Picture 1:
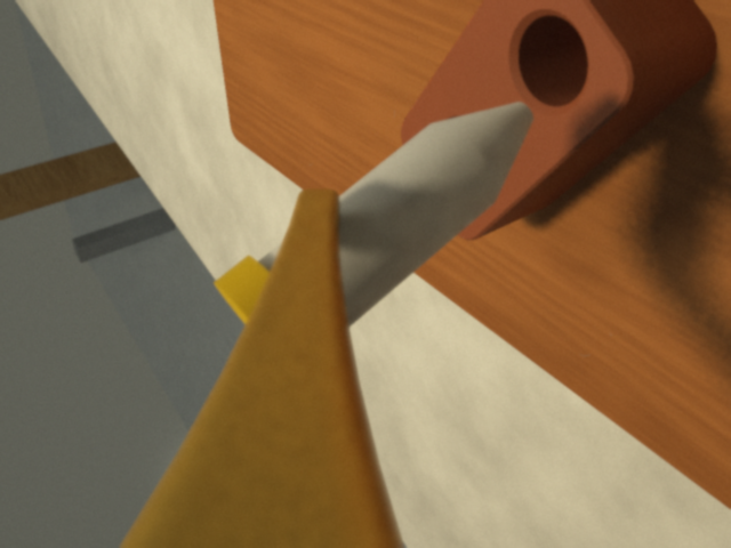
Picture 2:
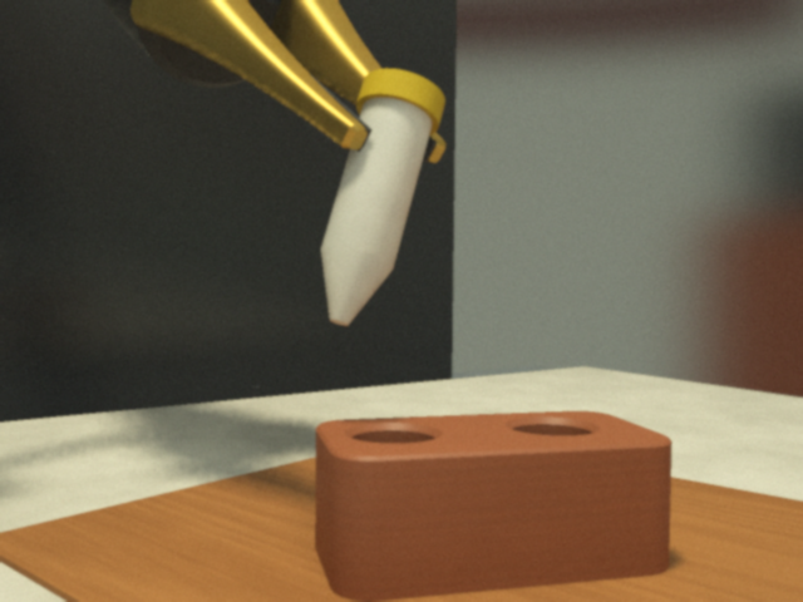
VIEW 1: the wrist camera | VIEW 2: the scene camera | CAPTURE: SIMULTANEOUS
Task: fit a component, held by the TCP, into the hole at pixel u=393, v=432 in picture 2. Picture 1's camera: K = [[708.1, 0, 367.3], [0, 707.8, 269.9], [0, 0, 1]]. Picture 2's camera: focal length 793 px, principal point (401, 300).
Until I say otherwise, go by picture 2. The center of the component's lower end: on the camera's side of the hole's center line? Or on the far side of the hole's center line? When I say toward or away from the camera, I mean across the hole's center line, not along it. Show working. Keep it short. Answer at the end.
Picture 2: tip at (339, 322), hole at (393, 432)
Picture 1: tip at (524, 112), hole at (546, 63)
Let g be the gap along the axis, d the offset away from picture 2's camera, and s the offset to the right in picture 2
s ≈ -17.0 mm
In picture 2 it looks 34.4 mm out along the axis: 0.98 g + 0.21 d + 0.01 s = 34.4
In picture 1 it looks 9.4 mm across the axis (down is positive): 0.97 d + 0.24 s = 9.4
Solving: g = 32.3 mm, d = 13.9 mm
Final answer: Far side

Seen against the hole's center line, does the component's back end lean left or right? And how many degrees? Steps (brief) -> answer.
Tip at (339, 322)
50 mm back along its center line: (379, 179)
If it were straight, that would be at (340, 163)
The difference has a component of 39.1 px right
At about 3.1 px/mm, that's 39.1 / 3.1 = 12.6 mm
Its back end leans asin(12.6 / 50) = 15° that way, so its tip points left
Final answer: Right, 15°

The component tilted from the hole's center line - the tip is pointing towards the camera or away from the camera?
Towards
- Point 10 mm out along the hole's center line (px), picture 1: (522, 71)
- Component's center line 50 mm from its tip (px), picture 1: (370, 240)
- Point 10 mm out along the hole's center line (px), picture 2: (393, 399)
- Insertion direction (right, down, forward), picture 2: [-0.01, 1.00, 0.04]
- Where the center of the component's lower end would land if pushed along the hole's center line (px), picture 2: (338, 423)
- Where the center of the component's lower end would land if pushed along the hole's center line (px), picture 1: (610, 81)
